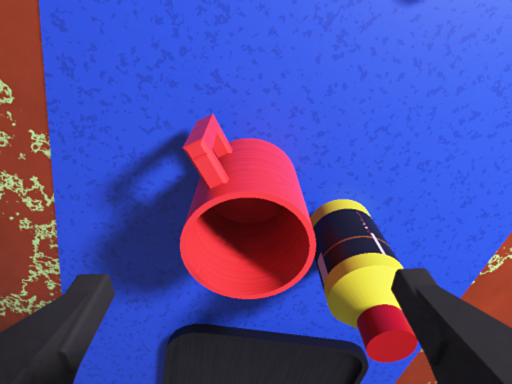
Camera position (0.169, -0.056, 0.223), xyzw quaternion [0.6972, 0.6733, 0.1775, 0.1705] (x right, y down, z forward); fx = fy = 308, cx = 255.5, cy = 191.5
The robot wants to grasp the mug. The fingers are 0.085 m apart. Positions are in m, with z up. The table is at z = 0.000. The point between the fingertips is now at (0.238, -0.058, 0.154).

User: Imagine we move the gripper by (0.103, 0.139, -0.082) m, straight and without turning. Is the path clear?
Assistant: No.

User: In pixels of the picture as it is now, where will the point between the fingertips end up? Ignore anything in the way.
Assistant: (455, 297)

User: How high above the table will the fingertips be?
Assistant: 0.072 m
